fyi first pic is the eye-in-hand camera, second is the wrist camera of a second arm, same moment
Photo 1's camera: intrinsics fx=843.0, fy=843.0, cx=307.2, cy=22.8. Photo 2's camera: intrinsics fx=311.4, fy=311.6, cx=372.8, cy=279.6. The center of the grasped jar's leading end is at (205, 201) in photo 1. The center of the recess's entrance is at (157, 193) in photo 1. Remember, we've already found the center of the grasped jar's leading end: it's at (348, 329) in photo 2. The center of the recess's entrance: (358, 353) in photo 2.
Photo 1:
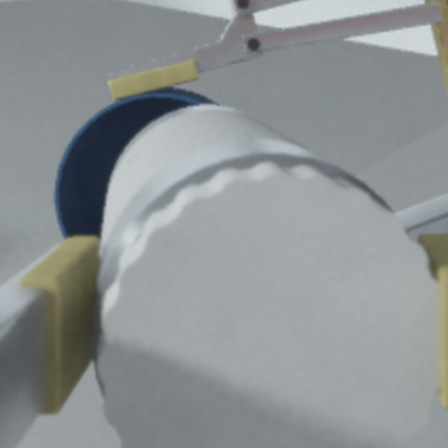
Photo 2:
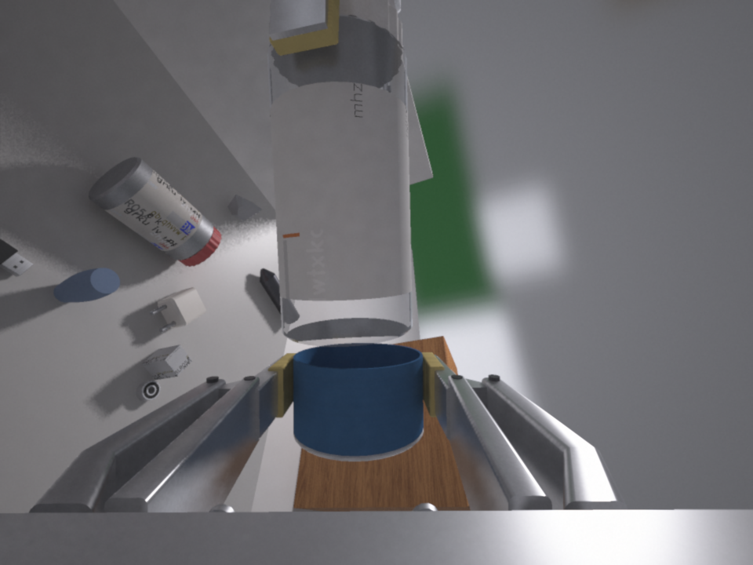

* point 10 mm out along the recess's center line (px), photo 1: (154, 198)
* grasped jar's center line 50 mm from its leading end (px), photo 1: (222, 234)
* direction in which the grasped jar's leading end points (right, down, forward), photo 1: [-0.21, 0.02, 0.98]
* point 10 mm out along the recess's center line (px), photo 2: (358, 335)
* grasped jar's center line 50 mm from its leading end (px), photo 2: (344, 227)
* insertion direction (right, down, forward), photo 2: [0.01, 1.00, -0.04]
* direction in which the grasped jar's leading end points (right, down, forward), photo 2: [0.03, 1.00, 0.07]
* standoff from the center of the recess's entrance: 15.0 mm
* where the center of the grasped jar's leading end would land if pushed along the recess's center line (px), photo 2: (348, 360)
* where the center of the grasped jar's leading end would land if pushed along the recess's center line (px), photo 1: (206, 192)
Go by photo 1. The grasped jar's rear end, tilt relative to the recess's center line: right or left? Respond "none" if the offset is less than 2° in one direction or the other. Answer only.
right
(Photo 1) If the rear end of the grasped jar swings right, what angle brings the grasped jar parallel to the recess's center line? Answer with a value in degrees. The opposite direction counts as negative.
-6
